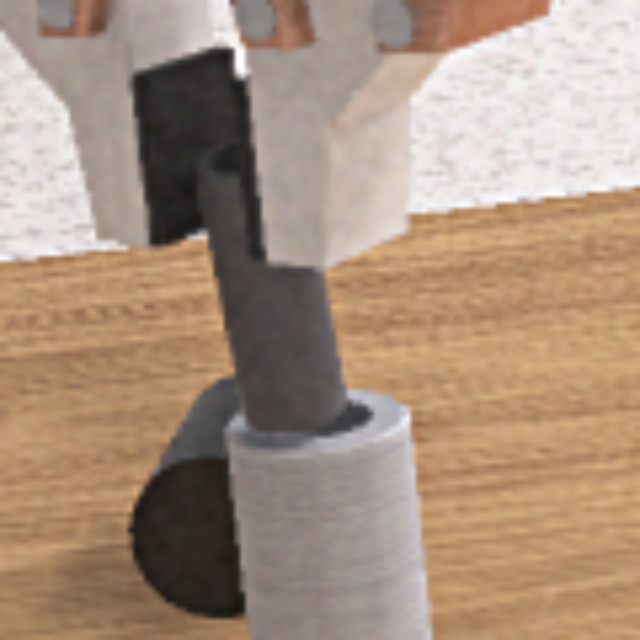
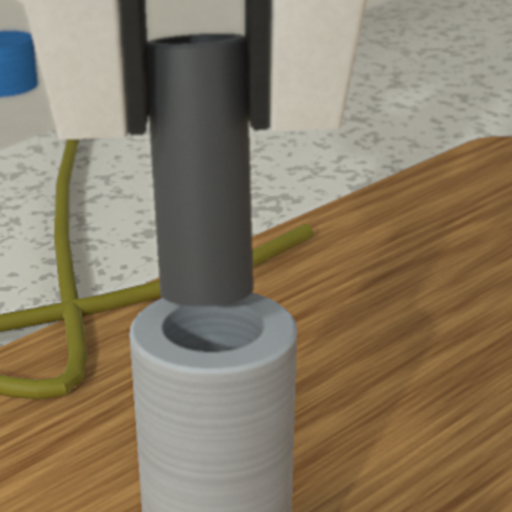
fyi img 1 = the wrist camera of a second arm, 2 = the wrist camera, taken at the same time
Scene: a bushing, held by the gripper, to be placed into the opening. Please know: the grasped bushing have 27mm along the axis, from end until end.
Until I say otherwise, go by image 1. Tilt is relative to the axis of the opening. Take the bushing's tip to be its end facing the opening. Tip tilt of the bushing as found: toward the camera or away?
As found, the tip is tilted 7.1° away from the camera.
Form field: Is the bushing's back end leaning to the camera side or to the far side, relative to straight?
The back end leans 7.1° to the camera side.
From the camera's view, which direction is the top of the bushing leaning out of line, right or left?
Left
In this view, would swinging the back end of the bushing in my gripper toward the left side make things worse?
Yes
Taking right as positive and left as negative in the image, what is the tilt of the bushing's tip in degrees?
4.5°
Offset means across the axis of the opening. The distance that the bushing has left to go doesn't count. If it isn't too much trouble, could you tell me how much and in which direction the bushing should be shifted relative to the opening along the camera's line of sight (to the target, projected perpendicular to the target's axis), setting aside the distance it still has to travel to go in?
3.2 mm away from the camera
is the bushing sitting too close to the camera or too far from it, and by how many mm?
too close to the camera, 3.2 mm
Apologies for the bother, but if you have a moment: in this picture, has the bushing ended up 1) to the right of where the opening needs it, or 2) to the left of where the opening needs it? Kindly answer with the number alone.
2
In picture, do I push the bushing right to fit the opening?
Yes
